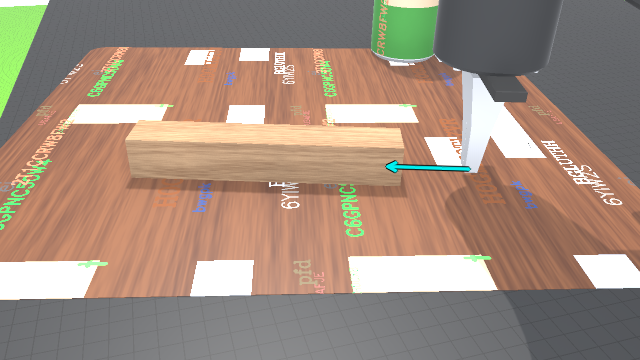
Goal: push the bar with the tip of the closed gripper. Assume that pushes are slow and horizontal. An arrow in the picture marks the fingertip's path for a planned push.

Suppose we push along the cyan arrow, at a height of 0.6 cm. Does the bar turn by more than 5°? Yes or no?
No
